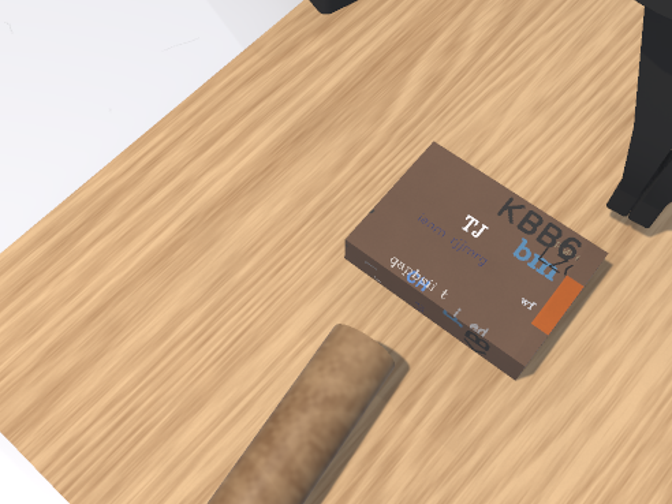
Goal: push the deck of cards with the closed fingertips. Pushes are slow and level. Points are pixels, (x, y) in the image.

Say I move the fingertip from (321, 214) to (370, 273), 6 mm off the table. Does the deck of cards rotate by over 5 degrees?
Yes
